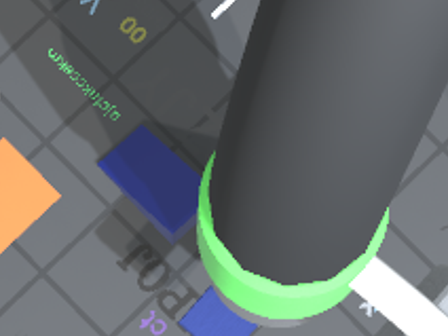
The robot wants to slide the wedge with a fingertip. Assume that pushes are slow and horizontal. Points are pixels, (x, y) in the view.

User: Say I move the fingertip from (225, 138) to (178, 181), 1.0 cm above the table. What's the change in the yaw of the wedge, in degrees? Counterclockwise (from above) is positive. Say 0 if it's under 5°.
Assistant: 0
